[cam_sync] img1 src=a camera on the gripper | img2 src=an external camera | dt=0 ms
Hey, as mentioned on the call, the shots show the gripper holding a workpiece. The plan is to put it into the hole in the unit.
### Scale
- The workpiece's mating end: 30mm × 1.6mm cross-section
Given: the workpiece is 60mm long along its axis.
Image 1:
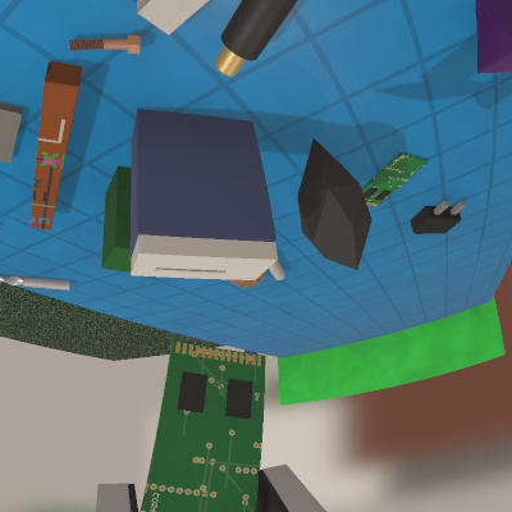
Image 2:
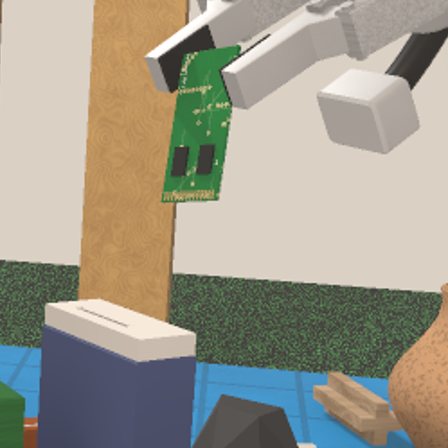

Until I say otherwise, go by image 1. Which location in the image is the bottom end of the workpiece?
(219, 349)
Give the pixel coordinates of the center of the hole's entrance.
(192, 271)
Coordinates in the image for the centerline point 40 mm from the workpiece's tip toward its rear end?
(204, 478)
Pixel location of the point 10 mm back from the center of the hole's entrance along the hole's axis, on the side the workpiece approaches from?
(193, 293)
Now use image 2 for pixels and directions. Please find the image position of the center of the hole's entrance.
(104, 316)
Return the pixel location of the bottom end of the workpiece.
(189, 201)
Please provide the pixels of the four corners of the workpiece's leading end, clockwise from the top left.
(161, 202), (215, 199), (218, 200), (164, 203)
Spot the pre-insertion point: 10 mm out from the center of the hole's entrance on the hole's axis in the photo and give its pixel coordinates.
(105, 290)
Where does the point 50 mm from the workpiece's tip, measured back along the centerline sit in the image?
(208, 74)
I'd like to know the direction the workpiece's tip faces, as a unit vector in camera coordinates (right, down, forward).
[-0.17, 0.98, -0.12]
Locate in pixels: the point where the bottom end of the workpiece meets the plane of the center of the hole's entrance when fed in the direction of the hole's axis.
(182, 306)
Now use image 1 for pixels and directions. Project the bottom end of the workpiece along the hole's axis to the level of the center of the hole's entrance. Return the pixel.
(212, 230)
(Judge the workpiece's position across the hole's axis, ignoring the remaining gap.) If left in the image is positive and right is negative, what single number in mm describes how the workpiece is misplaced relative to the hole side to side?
-8.6 mm
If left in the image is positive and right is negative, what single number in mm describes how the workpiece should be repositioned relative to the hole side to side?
+8.6 mm
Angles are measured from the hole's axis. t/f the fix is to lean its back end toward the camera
false
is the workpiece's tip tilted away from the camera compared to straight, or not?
yes
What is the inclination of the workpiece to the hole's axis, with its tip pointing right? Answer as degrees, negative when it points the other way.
+6.0
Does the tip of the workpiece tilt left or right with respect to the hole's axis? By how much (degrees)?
Right, 6.0 deg
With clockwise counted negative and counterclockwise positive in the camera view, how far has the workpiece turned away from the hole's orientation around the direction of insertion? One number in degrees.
+2.3°
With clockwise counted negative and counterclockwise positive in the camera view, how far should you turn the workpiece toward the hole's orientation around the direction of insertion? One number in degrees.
-2.3°
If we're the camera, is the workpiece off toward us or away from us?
toward us
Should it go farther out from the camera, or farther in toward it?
Farther out from the camera, 37.9 mm.
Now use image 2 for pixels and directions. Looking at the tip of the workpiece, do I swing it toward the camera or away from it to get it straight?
Away
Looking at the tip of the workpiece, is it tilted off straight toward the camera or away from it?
Toward
